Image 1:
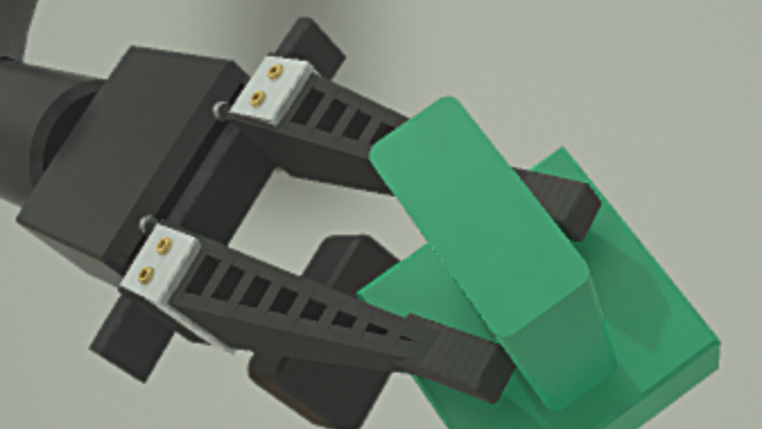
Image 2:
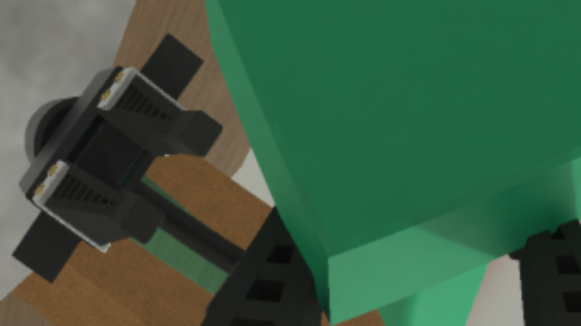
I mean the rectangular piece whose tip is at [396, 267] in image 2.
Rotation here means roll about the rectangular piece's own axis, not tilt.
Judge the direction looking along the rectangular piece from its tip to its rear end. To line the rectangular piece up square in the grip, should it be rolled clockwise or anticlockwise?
Anticlockwise
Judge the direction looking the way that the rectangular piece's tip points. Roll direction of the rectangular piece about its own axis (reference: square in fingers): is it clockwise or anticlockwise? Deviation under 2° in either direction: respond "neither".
Anticlockwise
